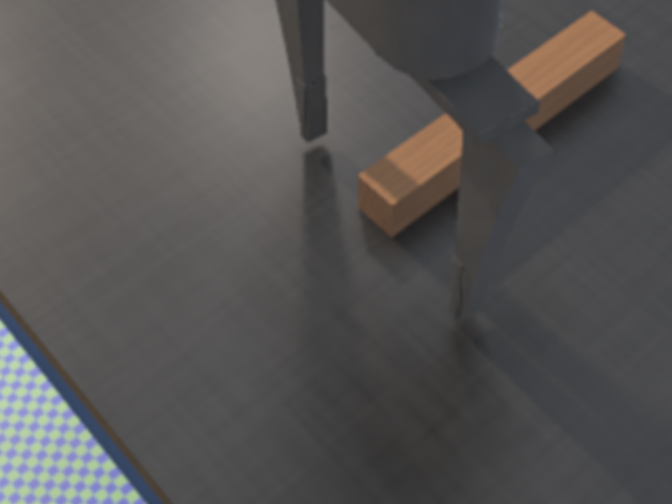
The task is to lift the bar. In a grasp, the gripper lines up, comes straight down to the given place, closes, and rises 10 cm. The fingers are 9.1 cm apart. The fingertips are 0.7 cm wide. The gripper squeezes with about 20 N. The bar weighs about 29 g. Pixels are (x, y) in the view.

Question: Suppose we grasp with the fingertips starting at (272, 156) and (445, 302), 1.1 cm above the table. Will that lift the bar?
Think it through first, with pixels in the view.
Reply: Way in: clear.
Between the pads: nothing. They close 0.8 cm to the side of it.
Answer: No
